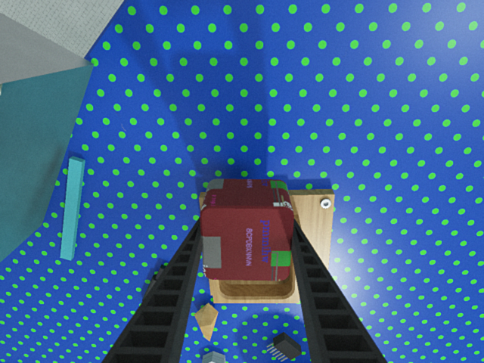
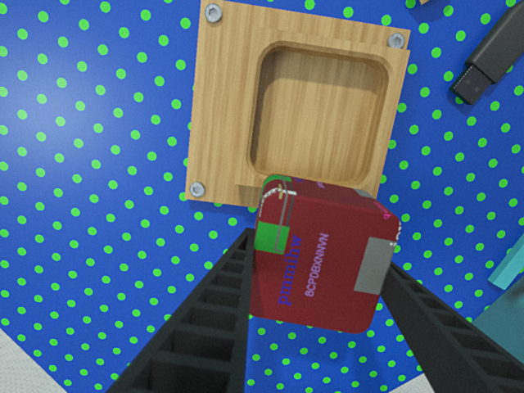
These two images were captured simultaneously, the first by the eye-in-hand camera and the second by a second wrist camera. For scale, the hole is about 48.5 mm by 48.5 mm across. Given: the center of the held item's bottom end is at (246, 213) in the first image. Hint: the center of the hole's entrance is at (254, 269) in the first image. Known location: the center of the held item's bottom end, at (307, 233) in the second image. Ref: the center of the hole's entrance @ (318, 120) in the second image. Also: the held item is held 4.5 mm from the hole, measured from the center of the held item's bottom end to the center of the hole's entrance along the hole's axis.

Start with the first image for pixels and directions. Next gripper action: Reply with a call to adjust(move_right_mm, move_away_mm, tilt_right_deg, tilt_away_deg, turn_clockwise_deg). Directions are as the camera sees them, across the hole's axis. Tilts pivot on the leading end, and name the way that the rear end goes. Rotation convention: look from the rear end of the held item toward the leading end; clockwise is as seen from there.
adjust(5.9, 43.9, -2, 0, -3)
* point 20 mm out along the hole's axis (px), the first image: (254, 292)
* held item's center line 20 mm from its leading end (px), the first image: (246, 233)
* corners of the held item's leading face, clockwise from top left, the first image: (208, 179), (285, 180), (281, 244), (211, 243)
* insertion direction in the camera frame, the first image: [0.05, -0.44, 0.90]
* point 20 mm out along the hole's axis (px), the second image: (328, 122)
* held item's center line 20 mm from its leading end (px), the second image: (314, 253)
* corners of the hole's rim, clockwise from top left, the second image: (264, 41), (394, 62), (366, 189), (247, 174)
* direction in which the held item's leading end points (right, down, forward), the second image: [0.01, -0.27, 0.96]
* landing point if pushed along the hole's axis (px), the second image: (306, 229)
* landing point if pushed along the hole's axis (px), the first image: (247, 209)
